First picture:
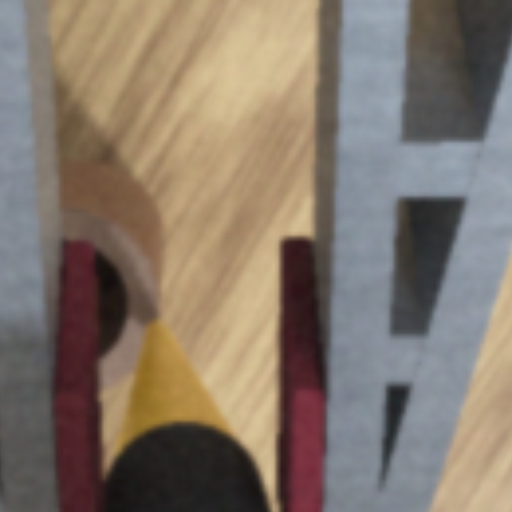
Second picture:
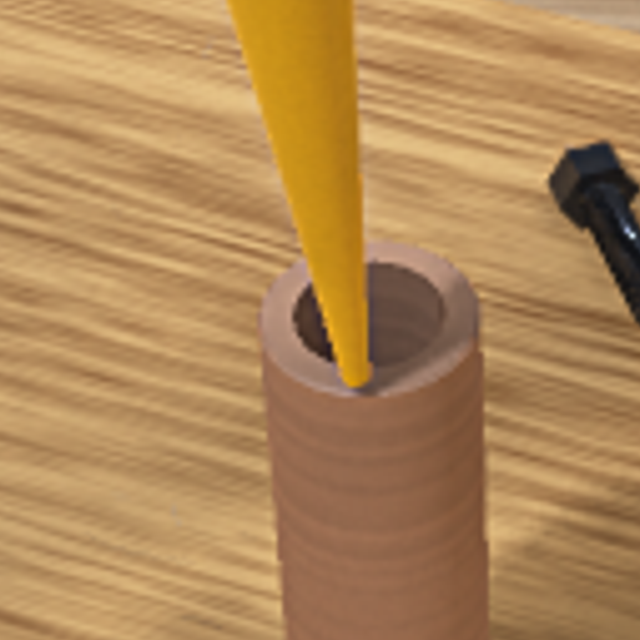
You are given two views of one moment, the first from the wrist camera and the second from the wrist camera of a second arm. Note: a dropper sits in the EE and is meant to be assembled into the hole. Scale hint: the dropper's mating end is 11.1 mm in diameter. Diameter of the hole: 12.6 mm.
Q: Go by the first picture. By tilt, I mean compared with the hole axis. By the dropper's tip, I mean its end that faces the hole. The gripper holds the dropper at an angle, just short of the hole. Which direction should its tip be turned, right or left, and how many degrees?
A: Right, 3 degrees

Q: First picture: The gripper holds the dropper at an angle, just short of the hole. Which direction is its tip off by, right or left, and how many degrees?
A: Left, 3 degrees

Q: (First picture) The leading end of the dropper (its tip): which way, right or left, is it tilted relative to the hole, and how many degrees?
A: Left, 3°

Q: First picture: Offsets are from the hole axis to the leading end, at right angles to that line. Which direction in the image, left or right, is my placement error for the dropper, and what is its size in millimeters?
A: Right, 9 mm

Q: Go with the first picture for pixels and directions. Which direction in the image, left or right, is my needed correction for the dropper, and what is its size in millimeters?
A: Left, 9 mm

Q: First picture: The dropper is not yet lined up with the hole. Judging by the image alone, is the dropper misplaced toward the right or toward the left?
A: Toward the right

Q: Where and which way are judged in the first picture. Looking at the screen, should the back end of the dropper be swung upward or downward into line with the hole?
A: upward

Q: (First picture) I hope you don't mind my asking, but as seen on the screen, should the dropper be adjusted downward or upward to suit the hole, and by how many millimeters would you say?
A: Upward, 2 mm

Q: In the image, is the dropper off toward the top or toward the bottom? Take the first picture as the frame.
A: Bottom

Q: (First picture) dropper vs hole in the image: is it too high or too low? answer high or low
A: low
